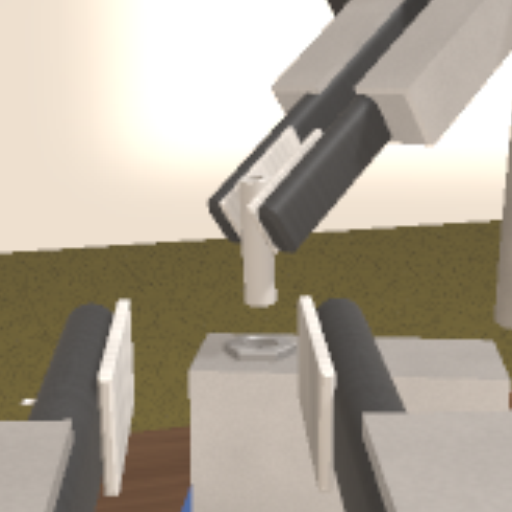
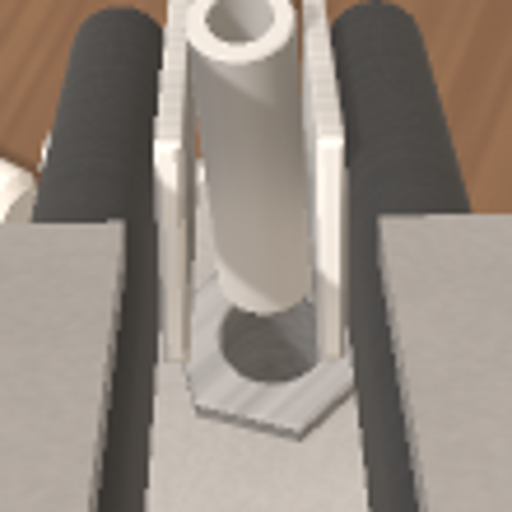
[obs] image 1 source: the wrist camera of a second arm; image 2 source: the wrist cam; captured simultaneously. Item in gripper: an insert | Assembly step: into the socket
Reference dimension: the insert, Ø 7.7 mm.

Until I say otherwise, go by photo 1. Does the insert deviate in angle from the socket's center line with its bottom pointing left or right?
right

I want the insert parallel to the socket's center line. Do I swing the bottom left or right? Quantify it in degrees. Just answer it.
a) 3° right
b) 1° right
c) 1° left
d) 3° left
d

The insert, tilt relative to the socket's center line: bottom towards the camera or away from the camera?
away
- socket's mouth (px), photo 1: x=259, y=342
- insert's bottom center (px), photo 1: x=260, y=301
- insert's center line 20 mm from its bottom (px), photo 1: x=256, y=223
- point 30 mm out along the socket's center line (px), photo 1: x=259, y=224
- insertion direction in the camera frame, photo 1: [0.01, 0.96, 0.28]
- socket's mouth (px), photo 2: x=273, y=334
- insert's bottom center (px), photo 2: x=265, y=274
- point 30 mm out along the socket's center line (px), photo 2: x=266, y=148
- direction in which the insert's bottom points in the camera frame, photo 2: [0.07, 0.64, 0.76]
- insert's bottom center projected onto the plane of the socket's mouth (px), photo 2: x=268, y=333
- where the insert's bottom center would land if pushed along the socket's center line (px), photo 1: x=260, y=342

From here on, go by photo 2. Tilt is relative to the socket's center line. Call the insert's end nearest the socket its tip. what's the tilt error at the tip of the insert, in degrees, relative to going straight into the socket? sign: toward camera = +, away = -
+6°

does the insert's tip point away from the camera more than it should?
no
